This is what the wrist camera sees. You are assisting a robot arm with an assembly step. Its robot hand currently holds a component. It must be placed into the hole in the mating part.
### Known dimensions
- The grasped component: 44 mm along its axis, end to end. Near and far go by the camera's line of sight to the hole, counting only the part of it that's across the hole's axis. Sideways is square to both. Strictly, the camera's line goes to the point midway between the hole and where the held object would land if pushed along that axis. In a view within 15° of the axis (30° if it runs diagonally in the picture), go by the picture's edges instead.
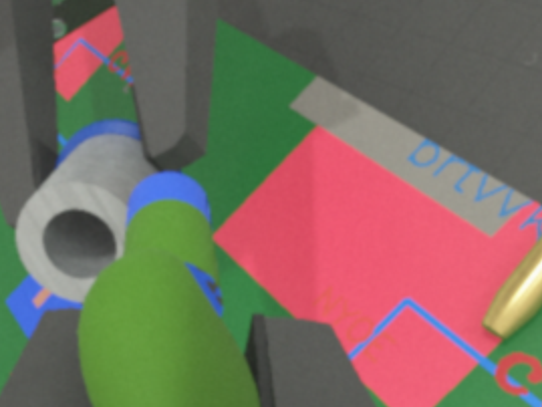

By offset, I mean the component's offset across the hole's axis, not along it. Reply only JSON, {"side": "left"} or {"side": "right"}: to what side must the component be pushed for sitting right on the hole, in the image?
{"side": "left"}

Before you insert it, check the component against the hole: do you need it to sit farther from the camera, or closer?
Farther

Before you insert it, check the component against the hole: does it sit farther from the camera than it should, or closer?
Closer

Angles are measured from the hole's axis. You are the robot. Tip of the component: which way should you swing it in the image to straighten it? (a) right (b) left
a

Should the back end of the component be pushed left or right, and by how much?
Left, 9°
